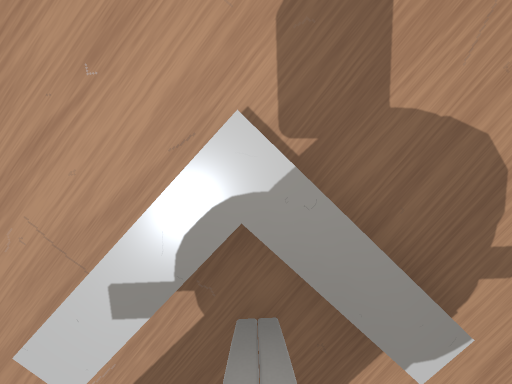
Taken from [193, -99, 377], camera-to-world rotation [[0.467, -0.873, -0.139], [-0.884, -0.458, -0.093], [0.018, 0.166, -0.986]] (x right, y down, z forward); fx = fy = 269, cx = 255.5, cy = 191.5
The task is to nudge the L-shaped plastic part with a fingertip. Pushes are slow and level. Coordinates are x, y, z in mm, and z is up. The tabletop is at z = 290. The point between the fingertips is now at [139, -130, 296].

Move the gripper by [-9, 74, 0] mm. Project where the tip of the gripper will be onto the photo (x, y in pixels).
[36, 259]

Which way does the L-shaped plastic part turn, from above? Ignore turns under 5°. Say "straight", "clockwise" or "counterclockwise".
clockwise

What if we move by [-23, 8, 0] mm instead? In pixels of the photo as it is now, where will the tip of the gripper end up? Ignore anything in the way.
[206, 375]

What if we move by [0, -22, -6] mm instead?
[311, 347]

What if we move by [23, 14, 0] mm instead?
[253, 257]

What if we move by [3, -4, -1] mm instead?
[271, 328]
